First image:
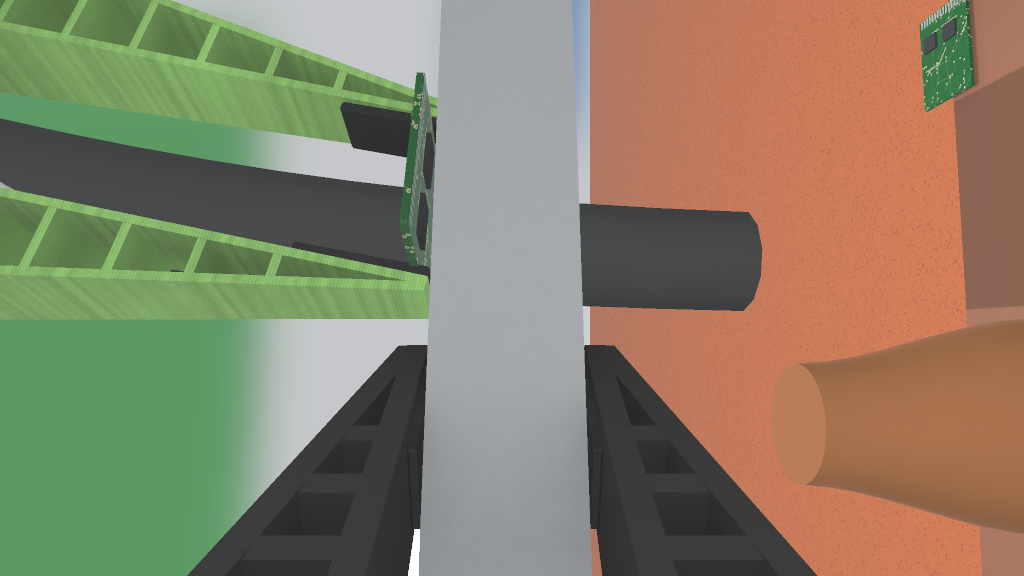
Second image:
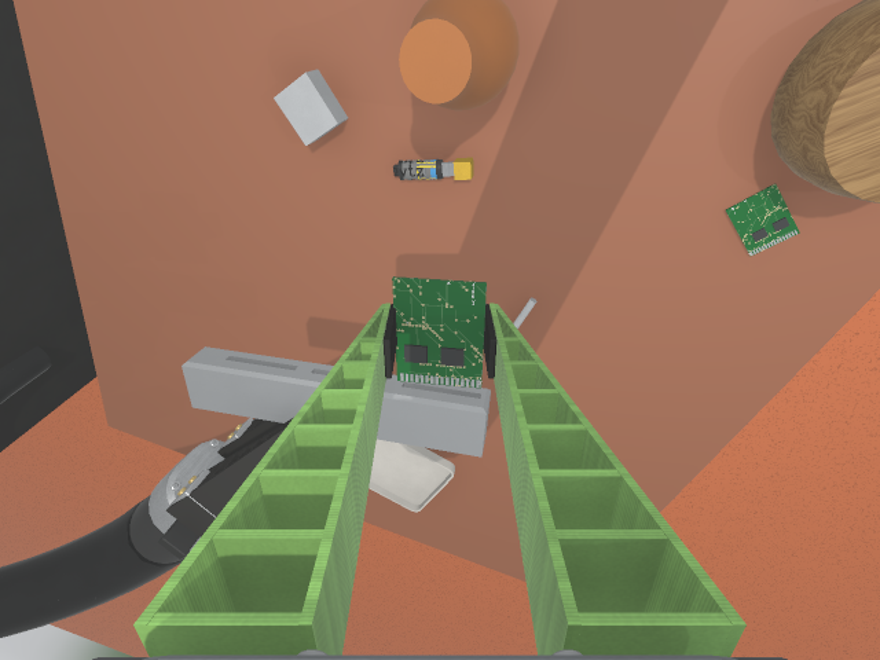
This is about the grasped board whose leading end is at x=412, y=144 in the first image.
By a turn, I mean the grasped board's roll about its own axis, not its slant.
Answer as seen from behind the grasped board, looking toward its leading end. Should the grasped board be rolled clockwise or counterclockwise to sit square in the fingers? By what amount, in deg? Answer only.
Counterclockwise, 9.0°
